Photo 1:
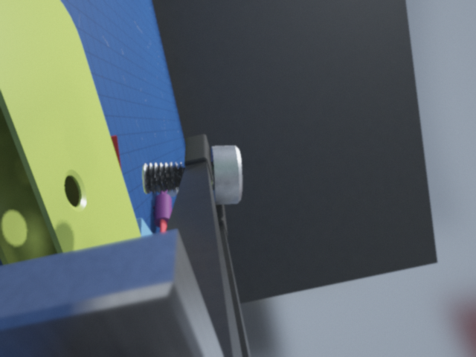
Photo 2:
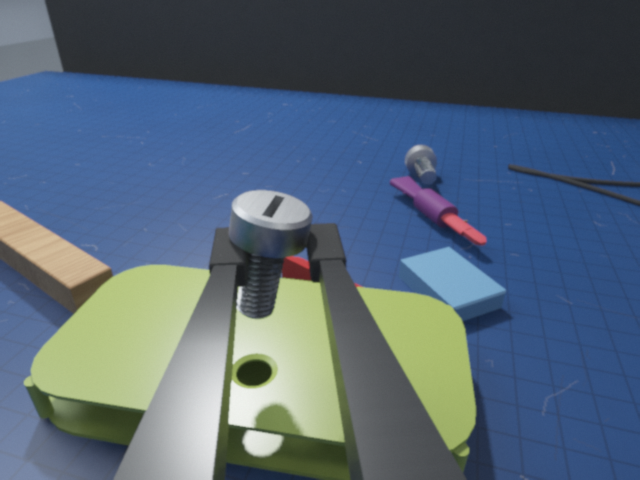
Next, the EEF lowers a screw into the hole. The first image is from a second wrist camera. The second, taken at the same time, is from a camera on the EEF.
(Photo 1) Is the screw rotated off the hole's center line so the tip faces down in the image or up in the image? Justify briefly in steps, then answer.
Tip at x=144, y=178
30 mm back along its center line: x=223, y=175
If it were straight, that would be at x=221, y=162
The difference has a component of 12.7 px down in the image
At about 2.59 px/mm, that's 12.7 / 2.59 = 4.9 mm
Its tail end leans asin(4.9 / 30) = 9° that way, so its tip points up in the image
Final answer: Up
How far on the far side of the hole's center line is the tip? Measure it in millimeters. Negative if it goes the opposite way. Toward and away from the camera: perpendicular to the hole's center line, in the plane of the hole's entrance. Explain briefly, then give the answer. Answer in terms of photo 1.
Photo 1: tip at x=144, y=178, hole at x=75, y=190
Photo 2: tip at x=255, y=308, hole at x=254, y=370
Let g be the gap along the axis, d the offset away from photo 1's camera, and s the offset downward in photo 1
s ≈ 1.1 mm
In photo 1 it looks 24.2 mm out along the axis: 0.9 g + 0.43 d = 24.2
In photo 2 it looks 2.1 mm across the axis (right is positive): 0.54 d + 0.84 s = 2.1
Solving: g = 25.8 mm, d = 2.2 mm
Final answer: 2.2
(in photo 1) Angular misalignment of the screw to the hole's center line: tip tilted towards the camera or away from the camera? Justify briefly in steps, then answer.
If it were straight, the screw would be seen about 75° from end-on
It's seen about 82° from end-on
Its tail end leans 82 - 75 = 7° away from the camera, so its tip points towards the camera
Final answer: Towards
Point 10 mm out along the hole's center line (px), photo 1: x=101, y=185
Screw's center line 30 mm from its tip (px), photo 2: x=270, y=225
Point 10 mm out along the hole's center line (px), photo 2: x=252, y=348
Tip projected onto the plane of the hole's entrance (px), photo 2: x=260, y=366
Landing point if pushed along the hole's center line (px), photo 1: x=79, y=192
